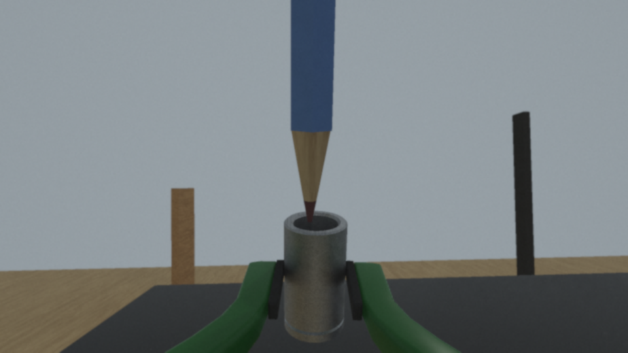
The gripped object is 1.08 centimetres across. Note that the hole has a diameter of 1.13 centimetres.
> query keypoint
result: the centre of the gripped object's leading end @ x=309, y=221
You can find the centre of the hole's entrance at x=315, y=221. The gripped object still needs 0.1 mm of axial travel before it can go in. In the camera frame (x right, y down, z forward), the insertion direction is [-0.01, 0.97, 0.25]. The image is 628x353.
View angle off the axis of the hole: 69°
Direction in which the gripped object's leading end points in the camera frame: [-0.01, 0.97, 0.25]
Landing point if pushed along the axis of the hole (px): x=309, y=222
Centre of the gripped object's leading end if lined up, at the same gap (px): x=315, y=220
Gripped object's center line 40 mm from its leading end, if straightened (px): x=311, y=52
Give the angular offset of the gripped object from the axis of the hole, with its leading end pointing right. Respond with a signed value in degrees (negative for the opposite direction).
0
